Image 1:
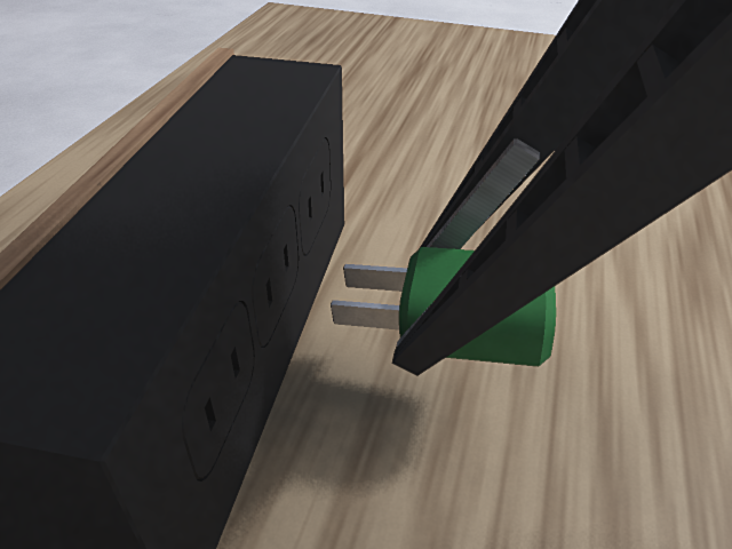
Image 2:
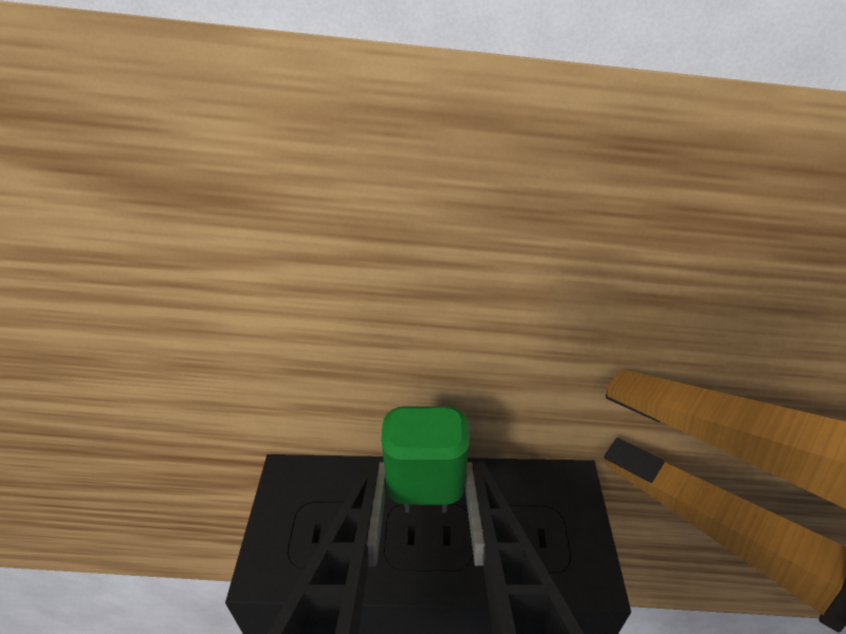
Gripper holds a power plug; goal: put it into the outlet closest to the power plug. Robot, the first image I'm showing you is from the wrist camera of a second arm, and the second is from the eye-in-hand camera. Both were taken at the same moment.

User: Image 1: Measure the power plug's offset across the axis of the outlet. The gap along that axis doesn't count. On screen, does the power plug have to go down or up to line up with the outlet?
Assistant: Up
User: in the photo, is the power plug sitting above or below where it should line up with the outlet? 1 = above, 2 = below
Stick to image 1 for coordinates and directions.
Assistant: 2
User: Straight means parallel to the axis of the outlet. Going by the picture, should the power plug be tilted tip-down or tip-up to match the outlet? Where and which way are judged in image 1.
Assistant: tip-up
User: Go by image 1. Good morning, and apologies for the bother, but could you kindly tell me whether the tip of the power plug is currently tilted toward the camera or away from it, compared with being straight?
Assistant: Away
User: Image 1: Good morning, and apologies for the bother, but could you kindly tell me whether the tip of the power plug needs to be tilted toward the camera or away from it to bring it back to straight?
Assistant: Toward
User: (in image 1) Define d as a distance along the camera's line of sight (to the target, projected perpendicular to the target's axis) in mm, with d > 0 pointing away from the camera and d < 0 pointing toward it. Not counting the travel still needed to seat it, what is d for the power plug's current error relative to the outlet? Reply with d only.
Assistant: 4
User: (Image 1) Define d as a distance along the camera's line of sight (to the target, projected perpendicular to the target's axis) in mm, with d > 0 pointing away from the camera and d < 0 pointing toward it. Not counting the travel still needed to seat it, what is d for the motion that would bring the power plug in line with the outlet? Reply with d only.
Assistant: -4
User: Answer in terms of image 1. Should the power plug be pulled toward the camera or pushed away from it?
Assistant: pulled
